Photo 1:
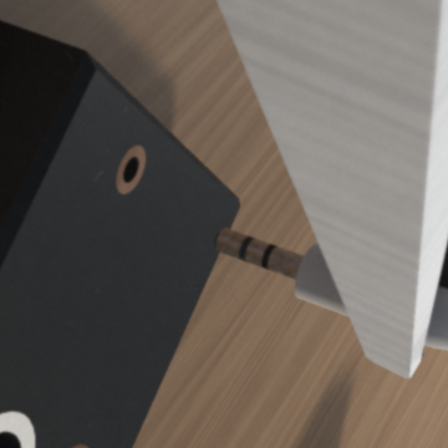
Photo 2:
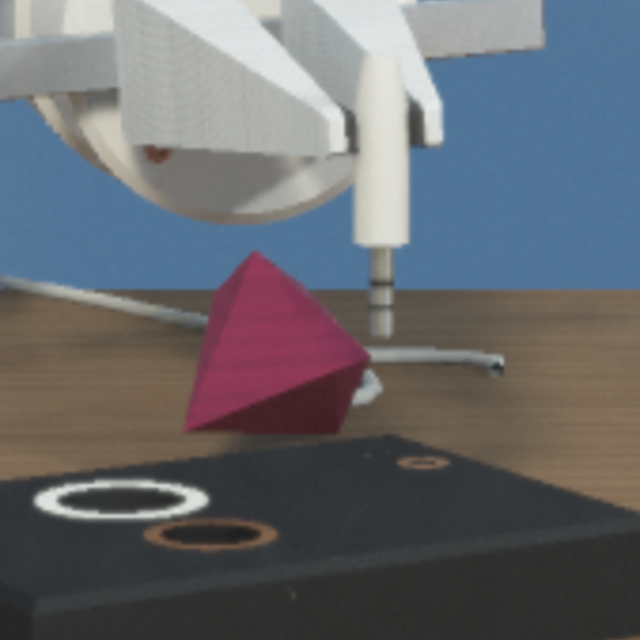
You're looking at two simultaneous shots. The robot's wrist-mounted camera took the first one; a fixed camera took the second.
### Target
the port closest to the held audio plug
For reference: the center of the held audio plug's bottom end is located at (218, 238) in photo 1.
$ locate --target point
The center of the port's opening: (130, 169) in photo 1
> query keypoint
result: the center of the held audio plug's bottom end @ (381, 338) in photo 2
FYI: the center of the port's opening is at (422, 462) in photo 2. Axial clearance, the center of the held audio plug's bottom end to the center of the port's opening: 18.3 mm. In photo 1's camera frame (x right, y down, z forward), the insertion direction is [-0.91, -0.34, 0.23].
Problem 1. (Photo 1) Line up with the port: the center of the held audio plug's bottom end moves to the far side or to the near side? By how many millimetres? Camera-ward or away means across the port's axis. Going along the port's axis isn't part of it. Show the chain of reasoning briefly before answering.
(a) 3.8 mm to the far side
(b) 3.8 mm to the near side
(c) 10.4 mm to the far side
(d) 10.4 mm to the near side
Photo 1: leading end at (218, 238), port at (130, 169)
Photo 2: leading end at (381, 338), port at (422, 462)
Let g be the gap along the axis, d the offset away from photo 1's camera, and s the offset downward in photo 1
s ≈ 4.7 mm
In photo 1 it looks 14.5 mm out along the axis: 0.89 g + 0.46 d - 0.01 s = 14.5
In photo 2 it looks 17.9 mm out along the axis: 0.98 g - 0.15 d - 0.13 s = 17.9
Solving: g = 18.3 mm, d = -3.8 mm
Answer: a

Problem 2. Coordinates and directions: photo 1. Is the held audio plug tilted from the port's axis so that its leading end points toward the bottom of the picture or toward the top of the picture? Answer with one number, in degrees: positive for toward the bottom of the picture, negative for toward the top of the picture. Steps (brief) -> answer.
Leading end at (218, 238)
30 mm back along its center line: (415, 309)
If it were straight, that would be at (415, 314)
The difference has a component of 4.9 px toward the top of the picture
At about 7.53 px/mm, that's 4.9 / 7.53 = 0.7 mm
Its rear end leans asin(0.7 / 30) = 1° that way, so its leading end points toward the bottom of the picture
Answer: 1
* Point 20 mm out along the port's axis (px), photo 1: (250, 215)
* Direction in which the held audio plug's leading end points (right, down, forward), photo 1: [-0.91, -0.32, 0.26]
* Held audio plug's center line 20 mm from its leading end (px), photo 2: (381, 201)
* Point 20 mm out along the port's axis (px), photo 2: (423, 327)
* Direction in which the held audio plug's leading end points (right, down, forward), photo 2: [0.00, 0.99, 0.11]
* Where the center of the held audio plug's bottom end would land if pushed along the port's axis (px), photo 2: (380, 462)
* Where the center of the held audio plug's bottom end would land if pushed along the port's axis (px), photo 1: (107, 195)

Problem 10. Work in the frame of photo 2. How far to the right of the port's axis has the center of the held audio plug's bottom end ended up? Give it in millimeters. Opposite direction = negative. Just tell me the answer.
-6.1
